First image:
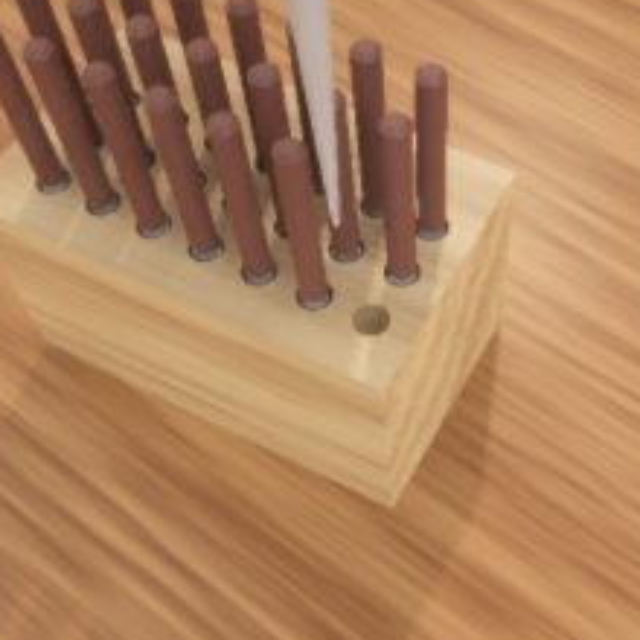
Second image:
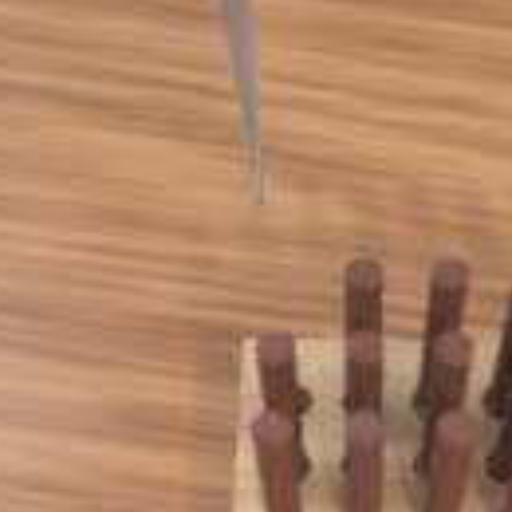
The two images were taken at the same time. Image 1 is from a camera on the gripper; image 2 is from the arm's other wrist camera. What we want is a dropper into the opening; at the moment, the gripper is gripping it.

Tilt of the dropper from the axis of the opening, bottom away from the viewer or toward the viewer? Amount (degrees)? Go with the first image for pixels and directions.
1 deg away
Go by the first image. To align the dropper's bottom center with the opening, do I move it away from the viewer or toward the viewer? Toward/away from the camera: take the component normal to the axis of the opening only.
Away
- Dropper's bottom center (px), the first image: [336, 223]
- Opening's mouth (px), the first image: [371, 319]
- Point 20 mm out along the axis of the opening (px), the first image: [364, 250]
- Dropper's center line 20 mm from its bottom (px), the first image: [323, 121]
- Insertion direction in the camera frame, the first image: [0.01, 0.49, 0.87]
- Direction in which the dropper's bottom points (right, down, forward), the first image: [0.01, 0.48, 0.88]
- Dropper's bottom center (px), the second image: [262, 202]
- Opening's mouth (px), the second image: [291, 401]
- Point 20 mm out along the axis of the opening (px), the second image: [285, 339]
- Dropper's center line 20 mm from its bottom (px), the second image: [248, 97]
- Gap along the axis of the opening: 40 mm
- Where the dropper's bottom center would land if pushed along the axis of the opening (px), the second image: [279, 348]
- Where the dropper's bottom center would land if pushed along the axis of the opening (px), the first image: [354, 368]
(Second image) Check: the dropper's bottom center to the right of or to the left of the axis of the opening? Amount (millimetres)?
1 mm left
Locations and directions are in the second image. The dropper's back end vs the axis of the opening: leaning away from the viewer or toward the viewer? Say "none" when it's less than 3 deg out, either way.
none
